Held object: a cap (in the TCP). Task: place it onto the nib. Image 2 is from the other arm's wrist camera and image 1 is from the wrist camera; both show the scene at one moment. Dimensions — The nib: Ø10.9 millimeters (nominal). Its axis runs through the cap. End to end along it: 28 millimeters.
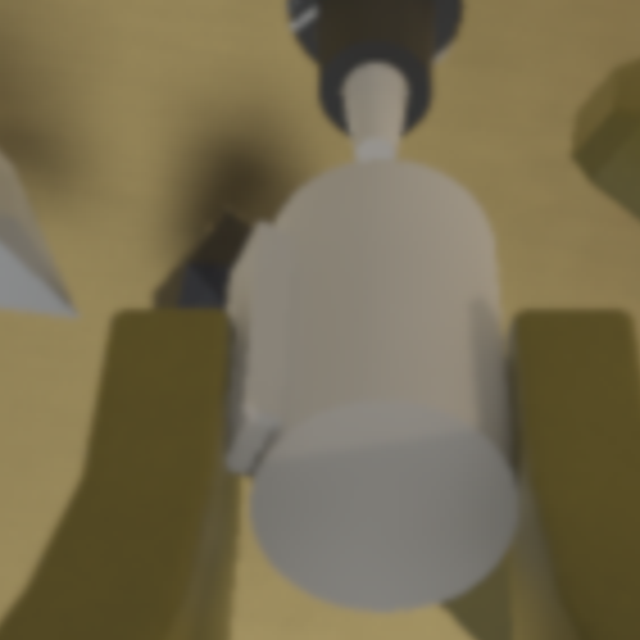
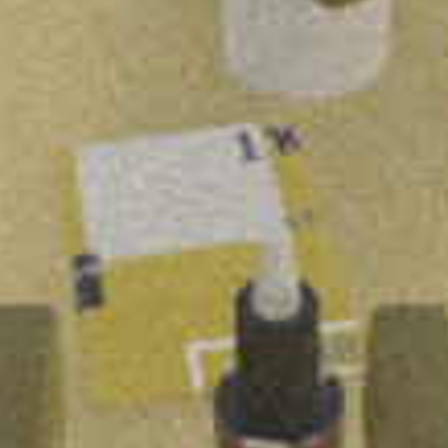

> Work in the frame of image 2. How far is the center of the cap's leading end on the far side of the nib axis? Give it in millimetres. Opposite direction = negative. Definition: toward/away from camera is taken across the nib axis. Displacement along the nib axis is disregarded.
2.4
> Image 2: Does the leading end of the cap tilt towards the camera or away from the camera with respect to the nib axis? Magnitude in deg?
0°
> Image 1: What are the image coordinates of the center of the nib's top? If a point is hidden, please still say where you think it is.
(375, 155)
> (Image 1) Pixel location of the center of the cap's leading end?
(382, 255)
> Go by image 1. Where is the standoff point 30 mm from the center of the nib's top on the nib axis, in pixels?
(376, 370)
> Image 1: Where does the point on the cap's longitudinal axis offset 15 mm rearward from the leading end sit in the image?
(383, 378)
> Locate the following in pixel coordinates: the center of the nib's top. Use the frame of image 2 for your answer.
(275, 232)
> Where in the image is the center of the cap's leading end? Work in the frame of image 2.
(307, 52)
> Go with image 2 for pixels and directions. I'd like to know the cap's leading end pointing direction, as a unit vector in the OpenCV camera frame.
[0.05, 0.75, 0.66]
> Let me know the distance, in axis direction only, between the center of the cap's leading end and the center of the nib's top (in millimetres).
21.9
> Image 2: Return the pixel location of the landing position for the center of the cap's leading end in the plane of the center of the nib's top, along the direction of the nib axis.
(307, 217)
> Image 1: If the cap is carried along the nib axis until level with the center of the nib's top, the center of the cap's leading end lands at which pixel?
(381, 108)
